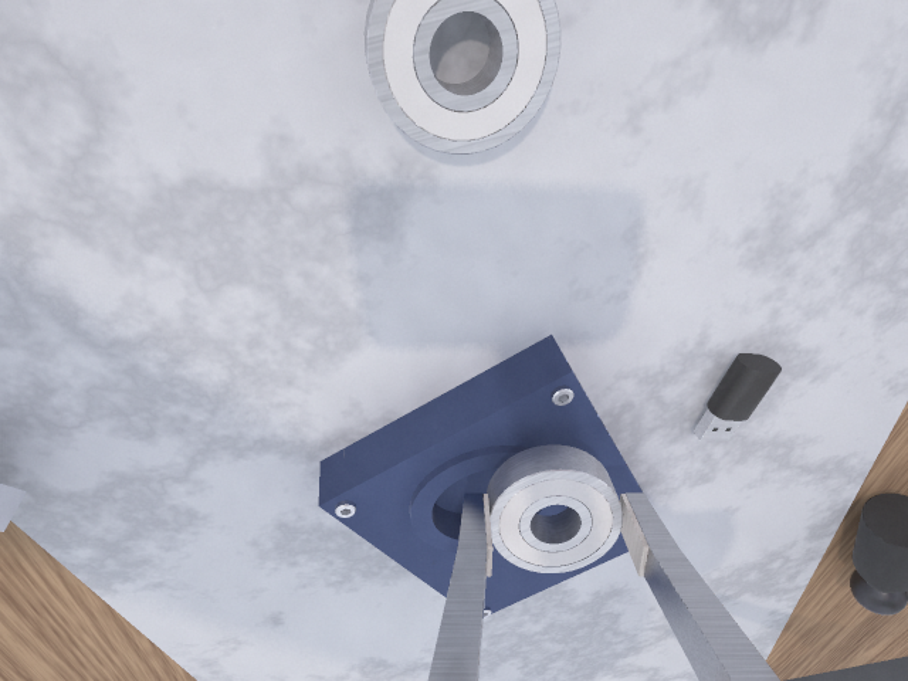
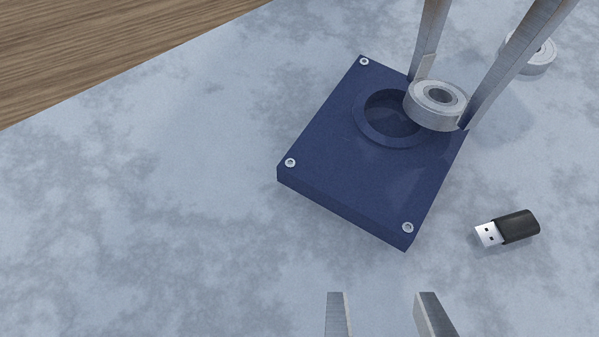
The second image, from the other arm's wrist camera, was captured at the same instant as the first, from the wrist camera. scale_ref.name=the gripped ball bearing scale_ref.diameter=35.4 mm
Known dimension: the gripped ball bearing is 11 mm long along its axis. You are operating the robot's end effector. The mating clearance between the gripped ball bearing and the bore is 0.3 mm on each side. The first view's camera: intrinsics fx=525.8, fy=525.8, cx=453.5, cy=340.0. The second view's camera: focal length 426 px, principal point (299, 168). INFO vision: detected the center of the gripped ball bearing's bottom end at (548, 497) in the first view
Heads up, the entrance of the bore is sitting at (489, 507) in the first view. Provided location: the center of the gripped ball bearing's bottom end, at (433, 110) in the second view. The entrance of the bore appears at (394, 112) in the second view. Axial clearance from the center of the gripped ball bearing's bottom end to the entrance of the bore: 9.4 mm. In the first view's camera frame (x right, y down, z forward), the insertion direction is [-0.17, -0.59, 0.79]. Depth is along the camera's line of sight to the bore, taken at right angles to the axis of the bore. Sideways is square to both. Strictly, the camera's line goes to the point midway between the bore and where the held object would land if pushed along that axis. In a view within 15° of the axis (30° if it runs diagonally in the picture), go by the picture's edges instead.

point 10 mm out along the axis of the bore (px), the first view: (497, 535)
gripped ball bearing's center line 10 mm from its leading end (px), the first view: (555, 522)
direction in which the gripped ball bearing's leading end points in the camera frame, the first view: [0.00, -0.41, 0.91]
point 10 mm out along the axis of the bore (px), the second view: (398, 101)
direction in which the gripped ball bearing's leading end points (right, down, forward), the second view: [-0.14, 0.69, 0.71]
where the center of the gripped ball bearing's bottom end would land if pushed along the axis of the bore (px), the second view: (428, 120)
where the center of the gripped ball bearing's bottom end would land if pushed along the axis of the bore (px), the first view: (538, 470)
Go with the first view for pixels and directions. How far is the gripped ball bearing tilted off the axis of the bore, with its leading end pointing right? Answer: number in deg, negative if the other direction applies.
6
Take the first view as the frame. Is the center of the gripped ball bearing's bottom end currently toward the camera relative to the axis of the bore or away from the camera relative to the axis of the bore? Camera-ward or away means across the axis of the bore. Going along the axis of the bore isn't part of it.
toward
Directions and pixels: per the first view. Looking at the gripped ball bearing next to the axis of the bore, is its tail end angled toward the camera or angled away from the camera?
toward
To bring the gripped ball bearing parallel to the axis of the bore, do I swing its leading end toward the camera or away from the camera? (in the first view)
toward
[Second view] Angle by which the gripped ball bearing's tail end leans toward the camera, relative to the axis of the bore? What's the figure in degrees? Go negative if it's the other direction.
-16
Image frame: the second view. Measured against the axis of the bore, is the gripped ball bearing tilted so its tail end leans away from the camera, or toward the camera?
away
